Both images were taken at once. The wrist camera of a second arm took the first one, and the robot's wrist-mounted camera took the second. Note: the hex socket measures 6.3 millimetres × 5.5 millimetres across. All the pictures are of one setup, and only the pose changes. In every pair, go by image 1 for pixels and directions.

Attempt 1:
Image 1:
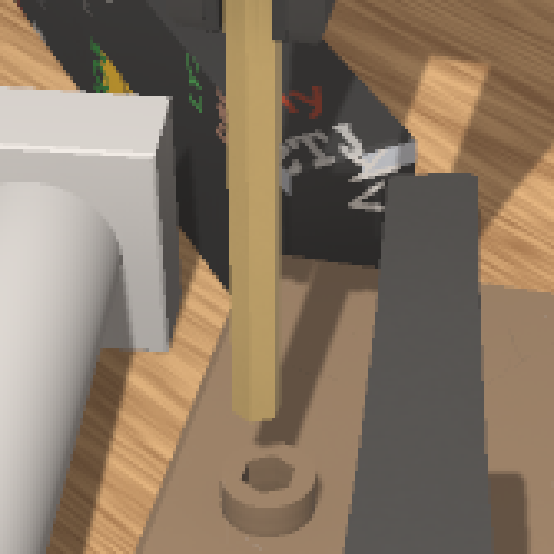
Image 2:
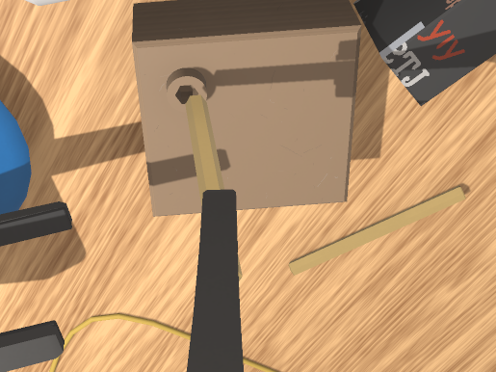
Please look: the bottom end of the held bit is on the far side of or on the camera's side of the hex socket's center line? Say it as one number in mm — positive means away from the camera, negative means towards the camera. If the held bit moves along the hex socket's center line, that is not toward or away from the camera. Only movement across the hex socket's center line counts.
2.5
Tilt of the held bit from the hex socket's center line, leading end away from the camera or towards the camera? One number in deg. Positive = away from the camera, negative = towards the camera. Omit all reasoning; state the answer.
-2
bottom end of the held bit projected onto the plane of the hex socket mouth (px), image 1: [258, 459]
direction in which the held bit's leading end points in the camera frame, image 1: [-0.05, 0.74, 0.67]
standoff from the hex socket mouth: 7.7 mm

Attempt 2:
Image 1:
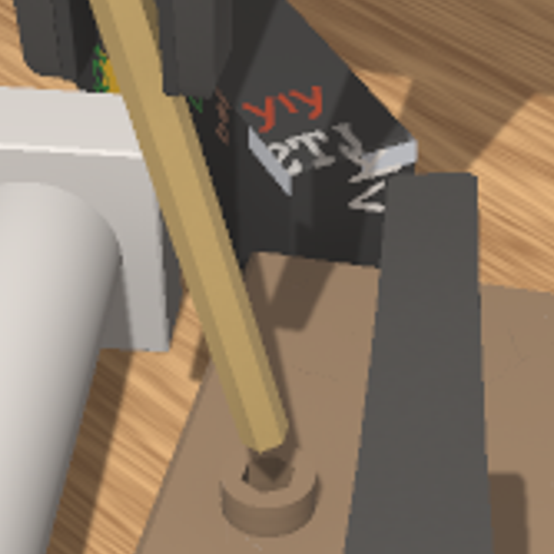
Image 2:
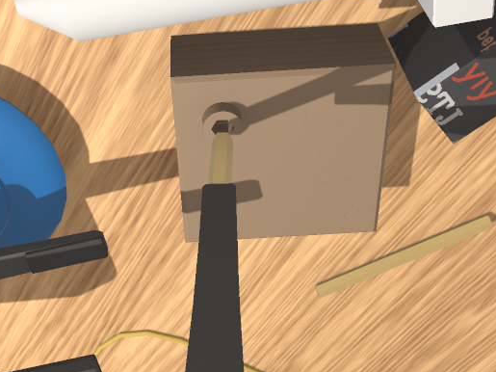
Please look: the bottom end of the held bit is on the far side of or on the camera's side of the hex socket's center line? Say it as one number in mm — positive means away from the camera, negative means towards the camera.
-0.3
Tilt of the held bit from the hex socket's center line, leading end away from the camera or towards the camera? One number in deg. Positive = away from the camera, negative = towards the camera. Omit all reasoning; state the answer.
1
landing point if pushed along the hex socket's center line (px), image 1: [266, 475]
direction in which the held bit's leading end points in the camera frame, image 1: [0.18, 0.68, 0.71]
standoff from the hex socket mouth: 6.0 mm
